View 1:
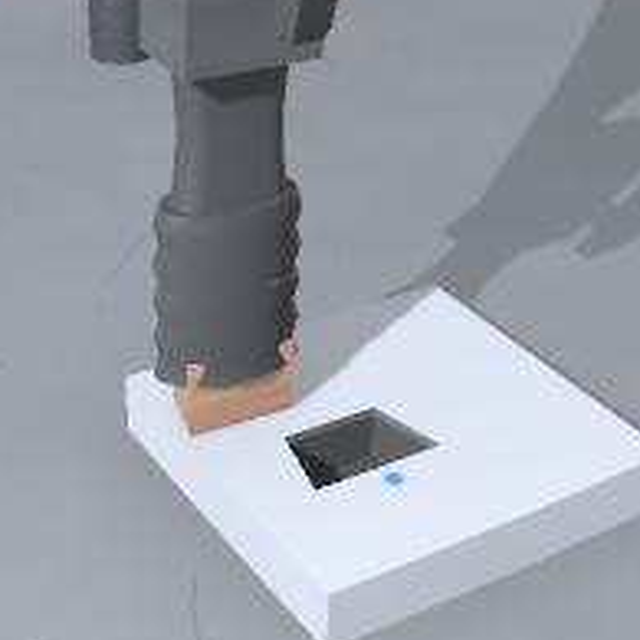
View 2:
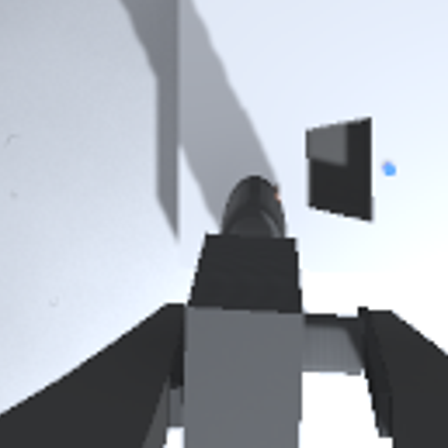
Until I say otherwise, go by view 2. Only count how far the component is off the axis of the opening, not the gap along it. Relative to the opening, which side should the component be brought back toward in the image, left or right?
Right
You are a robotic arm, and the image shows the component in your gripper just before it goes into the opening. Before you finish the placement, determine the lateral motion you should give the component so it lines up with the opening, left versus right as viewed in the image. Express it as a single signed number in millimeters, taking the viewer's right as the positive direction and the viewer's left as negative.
+14 mm
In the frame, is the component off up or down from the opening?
down
